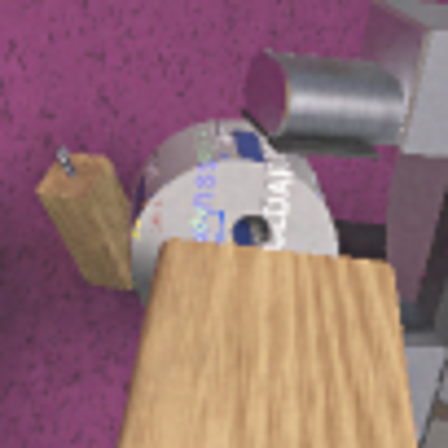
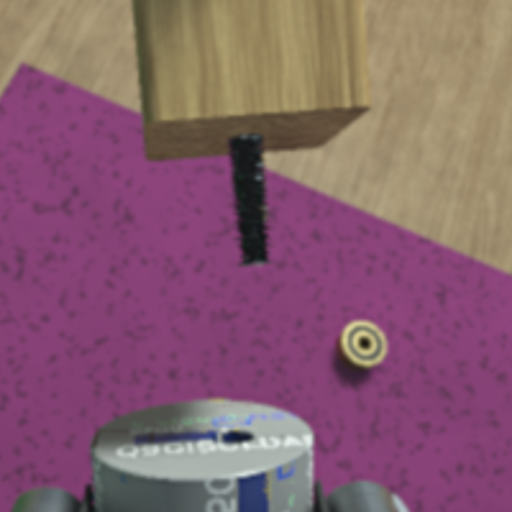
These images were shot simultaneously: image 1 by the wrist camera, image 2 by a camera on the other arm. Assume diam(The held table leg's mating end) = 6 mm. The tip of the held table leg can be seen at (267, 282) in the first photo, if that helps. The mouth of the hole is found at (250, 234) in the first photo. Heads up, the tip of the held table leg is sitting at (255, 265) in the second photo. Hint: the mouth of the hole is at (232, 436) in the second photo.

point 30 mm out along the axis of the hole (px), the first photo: (268, 313)
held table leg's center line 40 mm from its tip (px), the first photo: (260, 435)
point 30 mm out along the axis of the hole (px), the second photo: (227, 255)
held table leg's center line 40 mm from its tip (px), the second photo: (234, 5)
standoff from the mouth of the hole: 28.3 mm
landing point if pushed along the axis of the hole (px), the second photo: (258, 433)
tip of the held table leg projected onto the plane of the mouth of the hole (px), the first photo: (251, 210)
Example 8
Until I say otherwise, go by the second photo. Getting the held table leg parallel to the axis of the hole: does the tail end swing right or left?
right
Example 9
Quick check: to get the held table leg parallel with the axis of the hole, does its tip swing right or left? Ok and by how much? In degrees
left, 3 degrees
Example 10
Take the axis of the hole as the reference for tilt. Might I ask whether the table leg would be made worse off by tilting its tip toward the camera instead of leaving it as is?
Yes
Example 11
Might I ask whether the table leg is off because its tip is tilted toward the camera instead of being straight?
Yes
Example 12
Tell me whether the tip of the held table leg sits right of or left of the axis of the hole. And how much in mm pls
right, 4.4 mm
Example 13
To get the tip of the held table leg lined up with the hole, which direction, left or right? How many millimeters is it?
left, 4.4 mm
